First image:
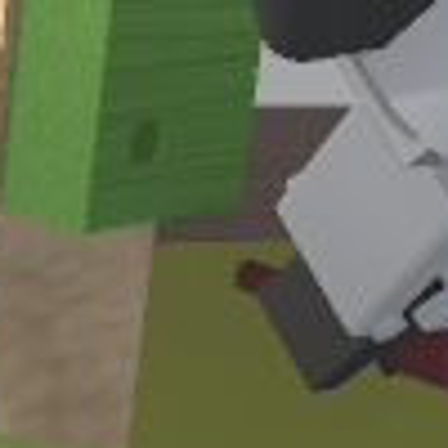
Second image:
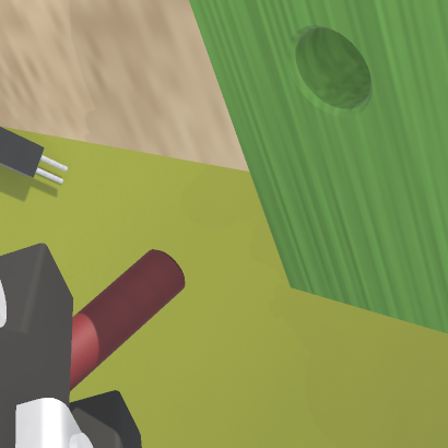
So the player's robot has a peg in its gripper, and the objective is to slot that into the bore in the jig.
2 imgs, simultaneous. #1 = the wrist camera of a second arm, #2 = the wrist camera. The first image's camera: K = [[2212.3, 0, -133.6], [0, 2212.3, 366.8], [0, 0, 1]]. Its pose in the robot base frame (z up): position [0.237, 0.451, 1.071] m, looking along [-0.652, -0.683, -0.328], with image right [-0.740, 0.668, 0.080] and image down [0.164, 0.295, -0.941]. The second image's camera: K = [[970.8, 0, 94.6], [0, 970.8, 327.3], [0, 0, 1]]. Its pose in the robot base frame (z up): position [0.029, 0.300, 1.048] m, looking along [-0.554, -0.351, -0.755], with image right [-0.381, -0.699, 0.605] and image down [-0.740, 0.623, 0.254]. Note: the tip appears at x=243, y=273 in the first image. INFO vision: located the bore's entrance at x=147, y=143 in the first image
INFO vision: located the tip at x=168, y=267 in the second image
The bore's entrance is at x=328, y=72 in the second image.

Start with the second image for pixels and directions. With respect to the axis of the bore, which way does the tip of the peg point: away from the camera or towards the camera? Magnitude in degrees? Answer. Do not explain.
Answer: Towards, 0.5 degrees
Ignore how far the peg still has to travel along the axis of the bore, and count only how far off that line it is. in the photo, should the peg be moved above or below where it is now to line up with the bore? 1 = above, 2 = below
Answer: 1
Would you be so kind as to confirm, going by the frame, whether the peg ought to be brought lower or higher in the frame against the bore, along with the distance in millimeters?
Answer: Higher, 3.3 mm
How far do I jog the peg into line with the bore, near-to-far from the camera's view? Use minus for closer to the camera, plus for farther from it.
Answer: -27.4 mm
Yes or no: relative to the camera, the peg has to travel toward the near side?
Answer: Yes
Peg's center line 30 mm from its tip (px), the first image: x=412, y=333
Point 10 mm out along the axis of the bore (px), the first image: x=201, y=159
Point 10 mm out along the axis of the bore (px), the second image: x=236, y=151
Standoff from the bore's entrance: 6.0 mm
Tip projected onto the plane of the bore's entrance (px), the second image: x=210, y=230
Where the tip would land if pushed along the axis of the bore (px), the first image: x=211, y=263
